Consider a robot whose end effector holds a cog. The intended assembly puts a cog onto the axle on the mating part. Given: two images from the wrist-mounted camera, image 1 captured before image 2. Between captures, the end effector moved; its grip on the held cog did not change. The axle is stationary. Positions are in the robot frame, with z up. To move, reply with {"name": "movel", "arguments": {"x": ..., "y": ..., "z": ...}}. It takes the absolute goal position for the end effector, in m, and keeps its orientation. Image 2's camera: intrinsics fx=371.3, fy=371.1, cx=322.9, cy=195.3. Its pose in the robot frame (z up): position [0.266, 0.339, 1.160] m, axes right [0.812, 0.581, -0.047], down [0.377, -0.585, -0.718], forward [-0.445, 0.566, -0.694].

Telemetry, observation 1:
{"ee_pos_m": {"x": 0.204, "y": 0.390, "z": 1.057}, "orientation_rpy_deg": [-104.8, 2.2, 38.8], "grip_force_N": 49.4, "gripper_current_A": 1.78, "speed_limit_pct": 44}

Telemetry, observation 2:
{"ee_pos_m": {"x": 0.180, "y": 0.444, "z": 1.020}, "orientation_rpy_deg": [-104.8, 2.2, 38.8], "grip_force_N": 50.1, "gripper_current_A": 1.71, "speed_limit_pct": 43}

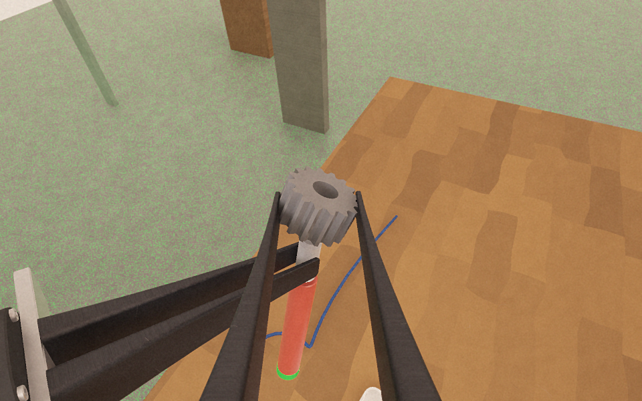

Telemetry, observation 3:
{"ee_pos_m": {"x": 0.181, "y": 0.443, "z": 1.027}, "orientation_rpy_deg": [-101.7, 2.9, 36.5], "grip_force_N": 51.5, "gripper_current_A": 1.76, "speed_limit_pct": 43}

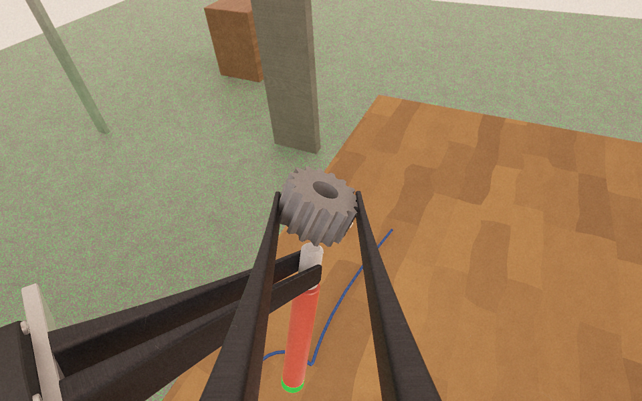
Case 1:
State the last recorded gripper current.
1.76 A
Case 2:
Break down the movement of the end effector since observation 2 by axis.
{"x": 0.001, "y": -0.001, "z": 0.007}
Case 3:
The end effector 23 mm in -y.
{"name": "movel", "arguments": {"x": 0.181, "y": 0.420, "z": 1.027}}
